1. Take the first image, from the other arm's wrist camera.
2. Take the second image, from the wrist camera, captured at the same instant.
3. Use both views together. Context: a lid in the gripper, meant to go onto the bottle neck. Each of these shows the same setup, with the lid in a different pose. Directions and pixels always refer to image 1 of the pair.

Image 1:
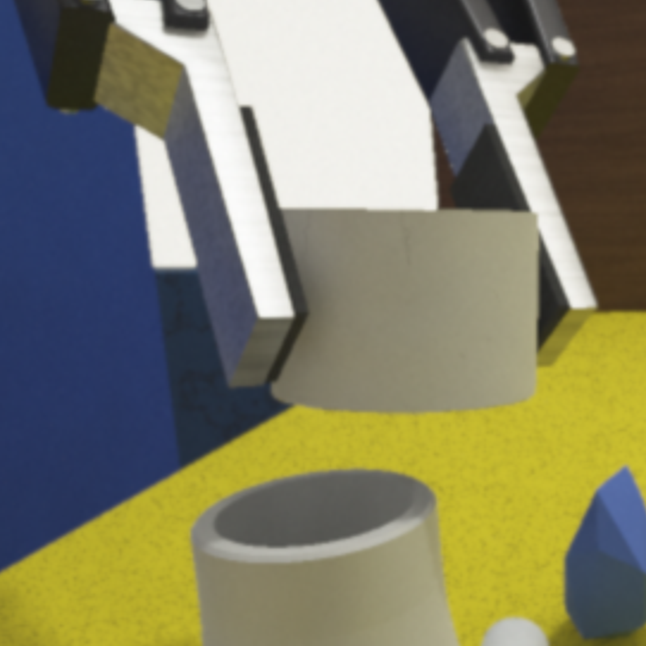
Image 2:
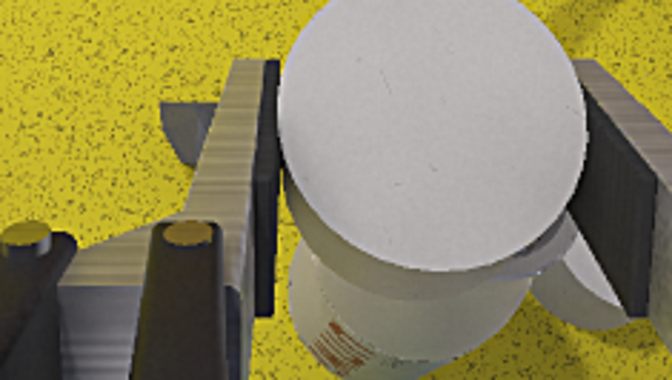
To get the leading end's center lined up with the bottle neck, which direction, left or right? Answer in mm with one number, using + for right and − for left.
-15.4
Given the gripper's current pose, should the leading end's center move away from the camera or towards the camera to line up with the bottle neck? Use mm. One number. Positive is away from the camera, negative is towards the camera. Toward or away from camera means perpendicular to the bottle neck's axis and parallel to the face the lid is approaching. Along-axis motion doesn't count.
-9.6
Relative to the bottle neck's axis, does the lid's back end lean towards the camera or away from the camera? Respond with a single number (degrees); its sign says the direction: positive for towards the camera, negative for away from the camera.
-6
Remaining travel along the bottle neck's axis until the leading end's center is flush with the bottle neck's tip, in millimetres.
13.8 mm

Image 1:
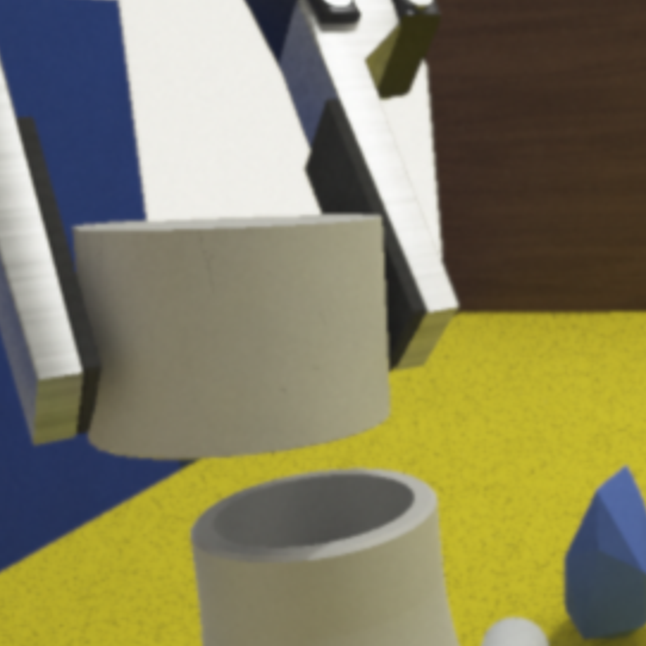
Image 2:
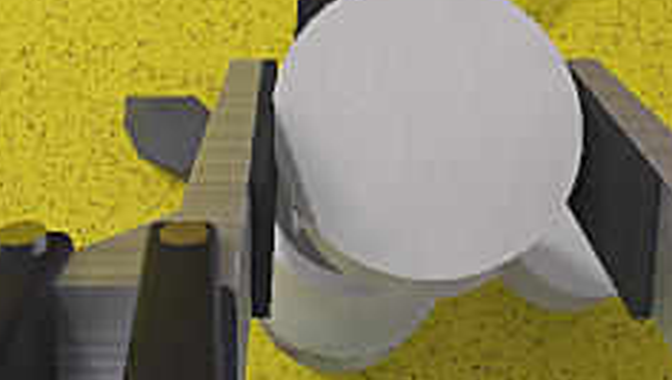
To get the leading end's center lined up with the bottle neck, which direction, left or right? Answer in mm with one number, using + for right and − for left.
8.7
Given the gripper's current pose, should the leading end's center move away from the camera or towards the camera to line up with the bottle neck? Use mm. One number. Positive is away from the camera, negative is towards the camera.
2.8
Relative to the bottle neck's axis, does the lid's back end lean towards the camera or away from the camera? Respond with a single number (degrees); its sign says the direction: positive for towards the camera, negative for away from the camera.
-4
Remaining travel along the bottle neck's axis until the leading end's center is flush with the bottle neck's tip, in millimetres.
15.4 mm

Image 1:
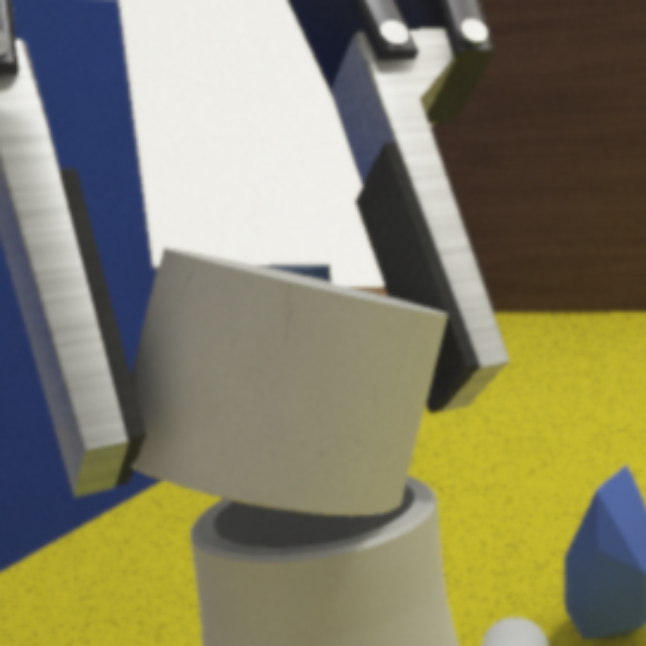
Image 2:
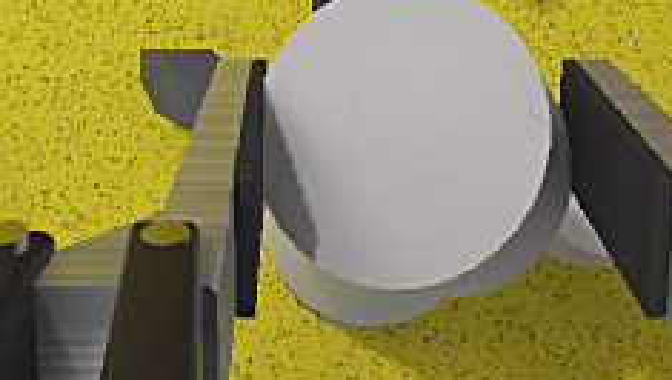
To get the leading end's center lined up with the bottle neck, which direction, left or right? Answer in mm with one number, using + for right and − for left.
7.2
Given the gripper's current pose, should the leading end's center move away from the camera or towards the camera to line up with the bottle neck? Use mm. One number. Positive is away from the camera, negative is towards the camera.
2.5
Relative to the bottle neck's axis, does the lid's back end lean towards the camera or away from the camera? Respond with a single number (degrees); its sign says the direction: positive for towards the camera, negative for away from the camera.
-6
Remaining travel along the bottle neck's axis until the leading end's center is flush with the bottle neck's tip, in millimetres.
7.3 mm

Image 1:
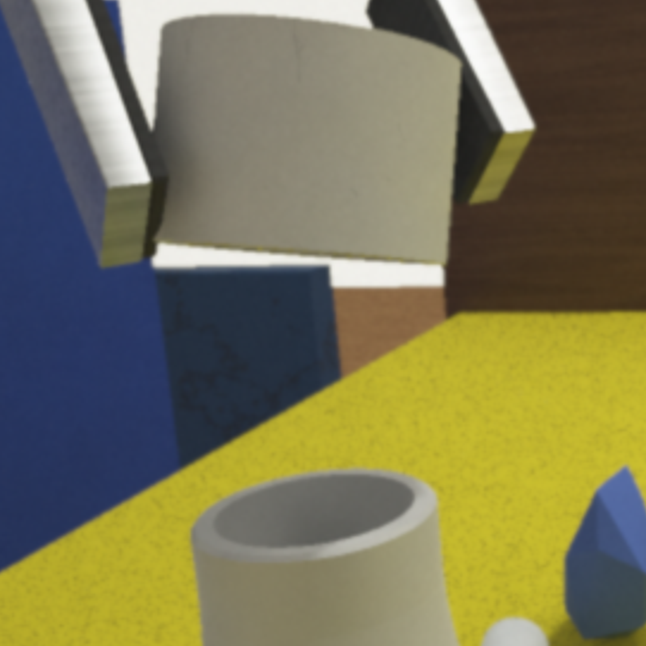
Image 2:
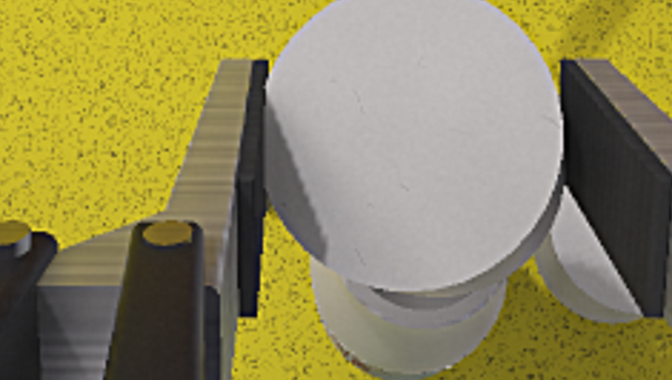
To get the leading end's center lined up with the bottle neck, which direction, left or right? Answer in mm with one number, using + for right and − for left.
-1.5
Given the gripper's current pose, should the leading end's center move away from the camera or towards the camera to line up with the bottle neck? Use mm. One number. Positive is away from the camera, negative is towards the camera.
3.7
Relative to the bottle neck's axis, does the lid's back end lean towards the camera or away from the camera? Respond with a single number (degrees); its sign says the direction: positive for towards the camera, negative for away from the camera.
-8
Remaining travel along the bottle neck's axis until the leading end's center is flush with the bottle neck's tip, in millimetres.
39.1 mm

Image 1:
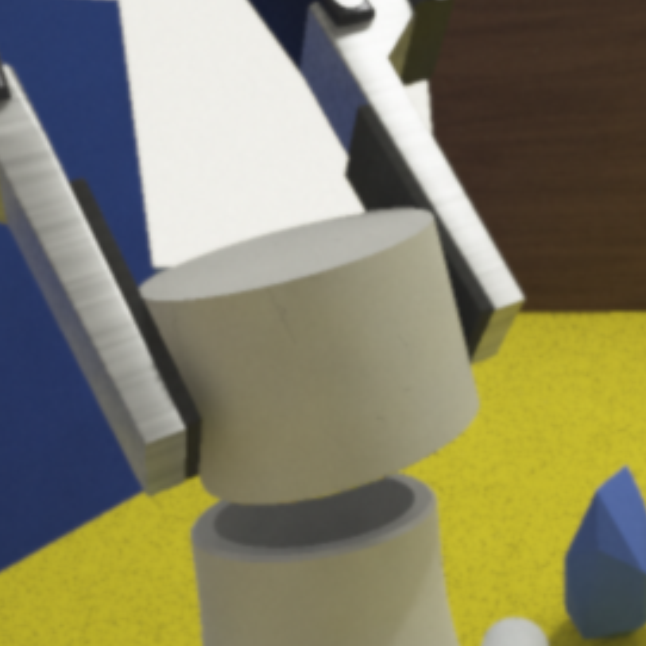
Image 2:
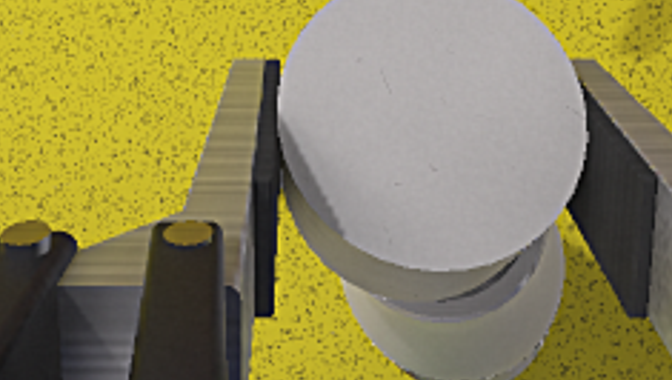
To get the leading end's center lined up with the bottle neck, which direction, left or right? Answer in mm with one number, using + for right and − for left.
-5.0
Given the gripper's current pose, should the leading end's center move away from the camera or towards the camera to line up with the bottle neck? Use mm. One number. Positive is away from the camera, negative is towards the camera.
2.8
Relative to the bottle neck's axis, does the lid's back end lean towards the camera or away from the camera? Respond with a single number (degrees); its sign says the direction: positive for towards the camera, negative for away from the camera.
3
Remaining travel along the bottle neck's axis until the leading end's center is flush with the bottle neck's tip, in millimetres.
11.3 mm
